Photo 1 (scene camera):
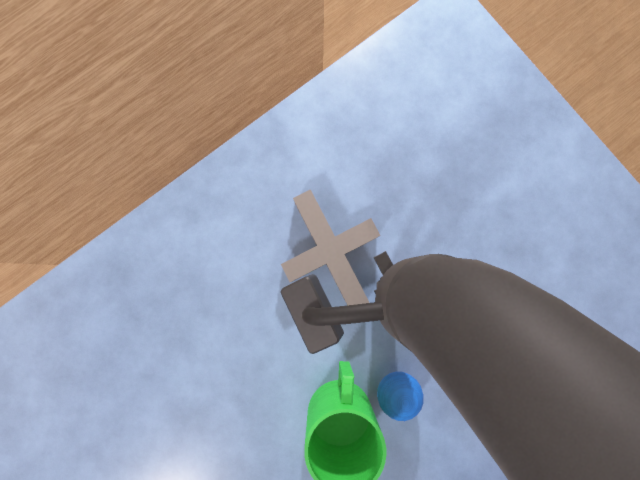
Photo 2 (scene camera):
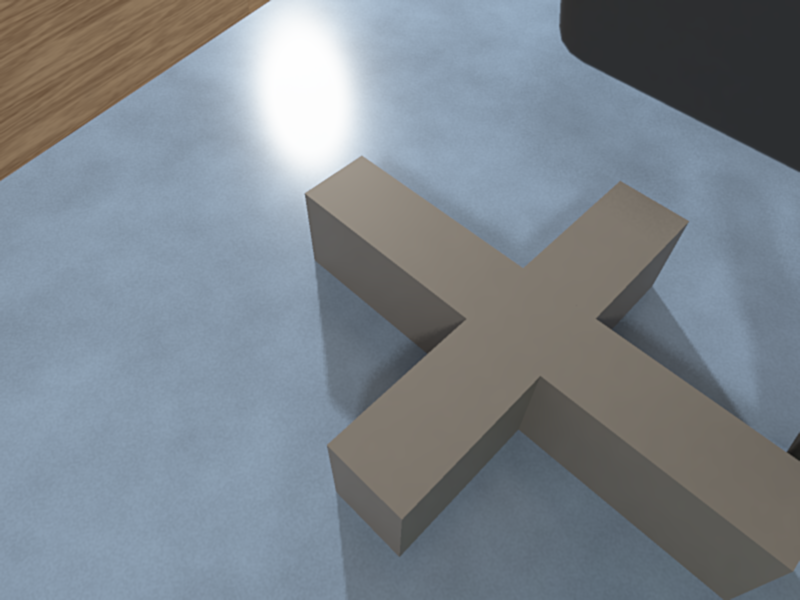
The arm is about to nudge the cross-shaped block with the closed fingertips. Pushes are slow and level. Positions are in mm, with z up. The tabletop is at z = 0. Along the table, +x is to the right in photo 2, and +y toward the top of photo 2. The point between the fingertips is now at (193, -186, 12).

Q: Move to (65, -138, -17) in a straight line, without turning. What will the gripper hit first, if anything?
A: The cross-shaped block
